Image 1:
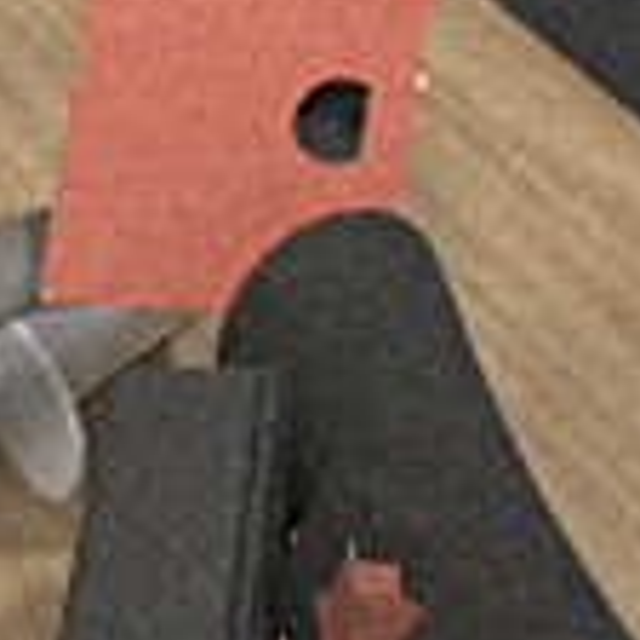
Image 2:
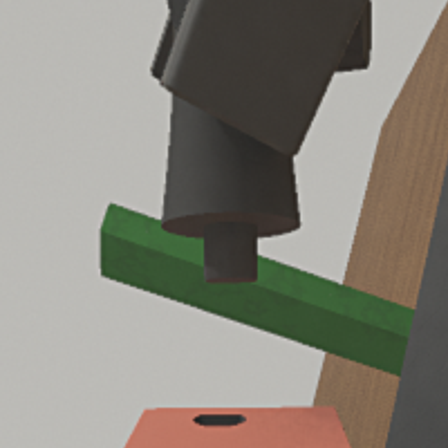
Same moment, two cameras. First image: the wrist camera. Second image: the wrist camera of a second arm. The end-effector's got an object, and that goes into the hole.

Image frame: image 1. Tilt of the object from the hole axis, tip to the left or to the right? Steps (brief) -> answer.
Tip at [306, 276]
30 mm back along its center line: [448, 574]
If it were straight, that would be at [341, 579]
The difference has a component of 108.1 px to the right
At about 17.28 px/mm, that's 108.1 / 17.28 = 6.3 mm
Its back end leans asin(6.3 / 30) = 12° that way, so its tip points to the left
Answer: Left
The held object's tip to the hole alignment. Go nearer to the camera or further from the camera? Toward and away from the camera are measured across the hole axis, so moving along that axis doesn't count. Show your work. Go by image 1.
Image 1: tip at [306, 276], hole at [337, 121]
Image 2: tip at [231, 281], hole at [219, 419]
Let g be the gap along the axis, d the offset away from image 1's camera, and s the offset to the right in image 1
s ≈ -4.3 mm
In image 1 it looks 10.2 mm out along the axis: 0.46 g + 0.89 d + 0.03 s = 10.2
In image 2 it looks 18.4 mm out along the axis: 0.96 g + 0.07 d + 0.27 s = 18.4
Solving: g = 20.3 mm, d = 1.1 mm
Answer: Nearer
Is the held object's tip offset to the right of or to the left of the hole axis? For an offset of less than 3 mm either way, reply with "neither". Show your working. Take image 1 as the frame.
Tip at [306, 276], hole at [337, 121]
Gap along the axis ≈ 20.4 mm
Pushed straight in, it lands at [291, 143]
Its miss has a component of 48.8 px to the left
Scale that way ≈ 11.23 px/mm
Offset = 48.8 / 11.23 = 4.3 mm
Answer: Left
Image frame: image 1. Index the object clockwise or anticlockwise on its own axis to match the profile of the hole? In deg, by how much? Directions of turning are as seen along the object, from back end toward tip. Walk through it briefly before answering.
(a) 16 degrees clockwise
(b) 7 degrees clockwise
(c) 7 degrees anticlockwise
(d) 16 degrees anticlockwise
Across its tip, its midline runs from [287, 319] to [326, 232]
Matched to the hole, that would run from [299, 320] to [314, 231]
So it's rolled about 16° clockwise
Answer: d
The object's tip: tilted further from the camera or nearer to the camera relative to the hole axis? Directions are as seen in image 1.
Nearer
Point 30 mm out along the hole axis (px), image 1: [374, 326]
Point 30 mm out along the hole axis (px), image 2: [213, 203]
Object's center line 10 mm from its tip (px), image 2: [230, 201]
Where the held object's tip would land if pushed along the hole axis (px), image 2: [234, 426]
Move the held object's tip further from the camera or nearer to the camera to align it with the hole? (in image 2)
Further
